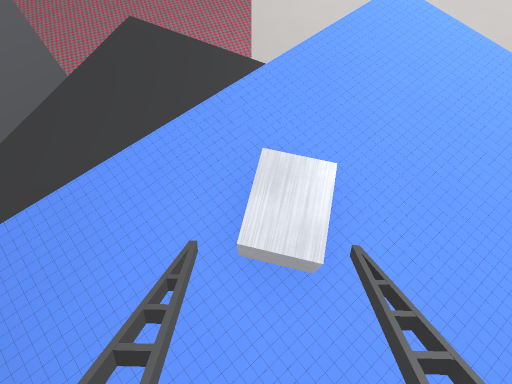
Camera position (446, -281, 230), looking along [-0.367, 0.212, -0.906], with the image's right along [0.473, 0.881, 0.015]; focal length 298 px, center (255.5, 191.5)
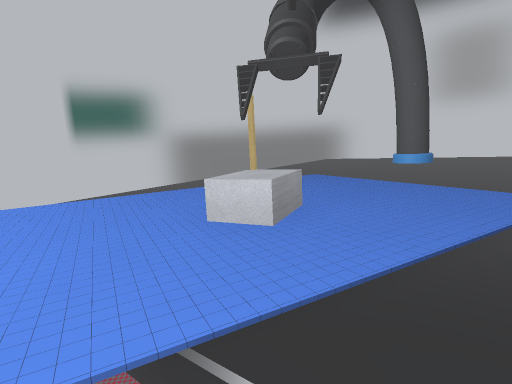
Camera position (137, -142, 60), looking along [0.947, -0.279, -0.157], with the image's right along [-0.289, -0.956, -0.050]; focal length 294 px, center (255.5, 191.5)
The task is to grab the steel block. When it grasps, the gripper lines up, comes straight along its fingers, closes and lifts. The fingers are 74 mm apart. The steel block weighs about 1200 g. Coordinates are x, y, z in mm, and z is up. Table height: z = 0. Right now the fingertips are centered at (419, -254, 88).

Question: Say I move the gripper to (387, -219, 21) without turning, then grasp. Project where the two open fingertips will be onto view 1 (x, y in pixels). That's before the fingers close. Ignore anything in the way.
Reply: (237, 211) and (335, 214)

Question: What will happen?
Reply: It swings in the fingers, since they grip too far from its center of mass.
